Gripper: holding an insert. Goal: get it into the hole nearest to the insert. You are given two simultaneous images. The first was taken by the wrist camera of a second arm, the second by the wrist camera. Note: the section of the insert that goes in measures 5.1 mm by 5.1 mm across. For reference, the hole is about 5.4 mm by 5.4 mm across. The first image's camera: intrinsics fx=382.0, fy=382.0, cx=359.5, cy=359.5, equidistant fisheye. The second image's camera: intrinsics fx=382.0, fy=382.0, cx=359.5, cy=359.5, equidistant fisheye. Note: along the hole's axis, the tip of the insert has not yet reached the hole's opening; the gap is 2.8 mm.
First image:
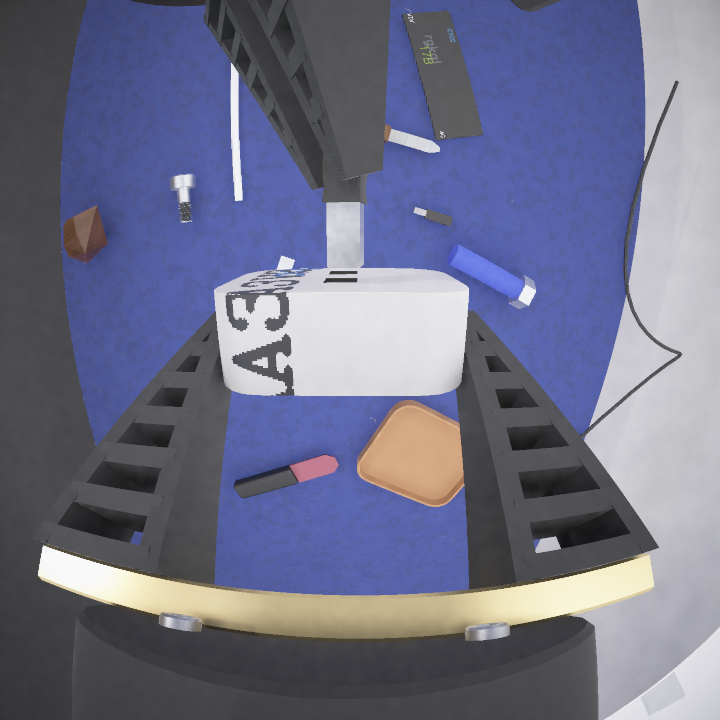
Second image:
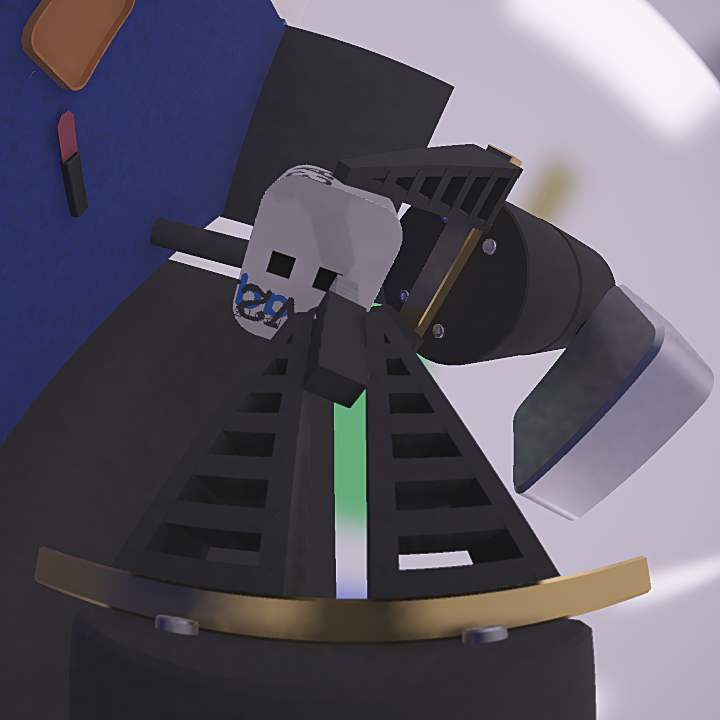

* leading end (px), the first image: [346, 266]
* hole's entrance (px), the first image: [340, 280]
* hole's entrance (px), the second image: [327, 281]
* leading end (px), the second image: [342, 287]
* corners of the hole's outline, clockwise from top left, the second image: [319, 266], [342, 275], [334, 294], [312, 286]
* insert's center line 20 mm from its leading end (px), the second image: [338, 338]
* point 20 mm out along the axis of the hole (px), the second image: [319, 328]
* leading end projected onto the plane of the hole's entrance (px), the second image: [343, 282]
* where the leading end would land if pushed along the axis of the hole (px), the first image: [346, 283]
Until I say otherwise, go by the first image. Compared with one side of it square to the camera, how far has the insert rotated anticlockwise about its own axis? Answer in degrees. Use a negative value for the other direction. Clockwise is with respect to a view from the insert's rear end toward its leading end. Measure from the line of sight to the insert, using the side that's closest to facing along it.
-9.4
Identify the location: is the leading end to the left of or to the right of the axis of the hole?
right
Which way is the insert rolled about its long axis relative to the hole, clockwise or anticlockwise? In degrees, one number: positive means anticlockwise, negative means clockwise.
-7.4
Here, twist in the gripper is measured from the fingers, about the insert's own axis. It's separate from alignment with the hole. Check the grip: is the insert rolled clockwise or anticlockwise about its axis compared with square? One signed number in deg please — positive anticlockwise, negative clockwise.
-29.5
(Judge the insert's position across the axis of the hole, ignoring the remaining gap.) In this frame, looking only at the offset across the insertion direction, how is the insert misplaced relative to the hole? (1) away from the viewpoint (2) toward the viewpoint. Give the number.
2
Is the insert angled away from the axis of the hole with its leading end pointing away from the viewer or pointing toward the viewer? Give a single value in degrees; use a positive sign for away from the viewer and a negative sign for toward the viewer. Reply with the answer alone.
0.0
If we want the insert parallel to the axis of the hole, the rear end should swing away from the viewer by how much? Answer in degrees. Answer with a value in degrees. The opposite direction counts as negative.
0.0
